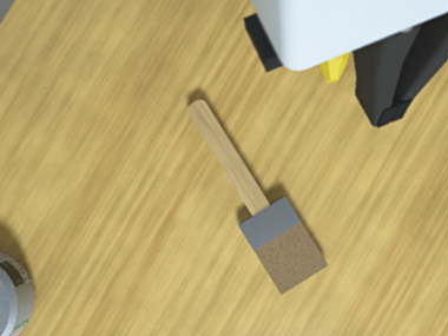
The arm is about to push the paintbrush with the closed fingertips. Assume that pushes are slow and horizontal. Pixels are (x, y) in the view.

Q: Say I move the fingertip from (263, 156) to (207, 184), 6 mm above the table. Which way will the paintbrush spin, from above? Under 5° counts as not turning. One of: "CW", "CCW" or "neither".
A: CCW
